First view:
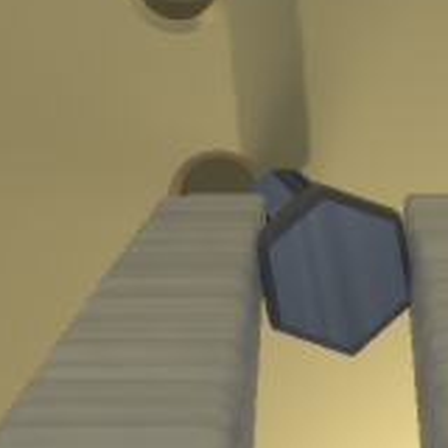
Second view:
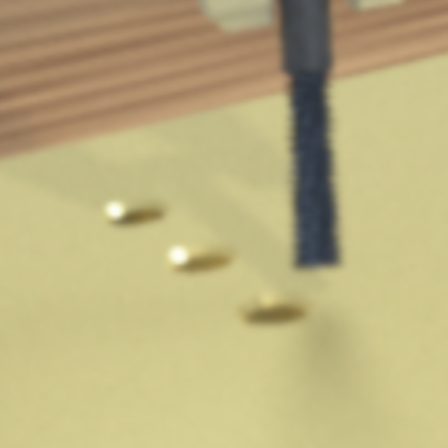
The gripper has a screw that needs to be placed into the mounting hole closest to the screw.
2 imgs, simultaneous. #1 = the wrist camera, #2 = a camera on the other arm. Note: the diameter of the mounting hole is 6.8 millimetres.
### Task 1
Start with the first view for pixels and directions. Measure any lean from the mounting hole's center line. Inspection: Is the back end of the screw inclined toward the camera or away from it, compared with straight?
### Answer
The back end is inclined 16° toward the camera.
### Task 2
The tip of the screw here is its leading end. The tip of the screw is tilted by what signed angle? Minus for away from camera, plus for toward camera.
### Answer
-16°
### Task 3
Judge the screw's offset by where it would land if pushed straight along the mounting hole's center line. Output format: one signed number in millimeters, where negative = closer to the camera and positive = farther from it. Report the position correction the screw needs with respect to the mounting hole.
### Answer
1
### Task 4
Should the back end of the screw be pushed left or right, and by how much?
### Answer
Left, 5°
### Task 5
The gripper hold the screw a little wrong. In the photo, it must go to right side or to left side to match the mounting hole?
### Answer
Left side
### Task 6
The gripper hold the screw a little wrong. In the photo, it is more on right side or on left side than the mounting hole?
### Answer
Right side
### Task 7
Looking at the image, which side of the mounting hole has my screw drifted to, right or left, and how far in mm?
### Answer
Right, 5 mm
